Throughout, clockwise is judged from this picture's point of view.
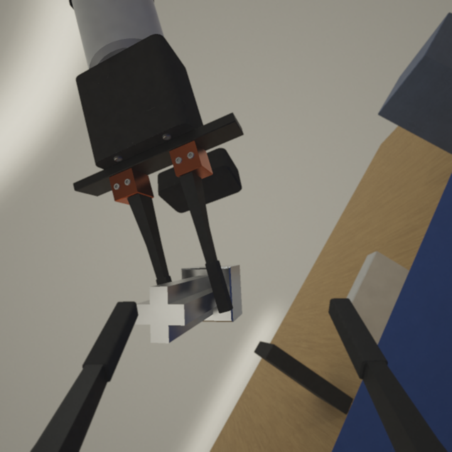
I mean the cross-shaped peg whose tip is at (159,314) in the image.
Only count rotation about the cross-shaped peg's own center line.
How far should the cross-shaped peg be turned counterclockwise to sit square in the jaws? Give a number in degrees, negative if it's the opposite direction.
15

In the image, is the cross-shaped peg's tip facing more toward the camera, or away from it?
toward

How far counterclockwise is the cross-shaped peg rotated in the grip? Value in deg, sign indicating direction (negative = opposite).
-15
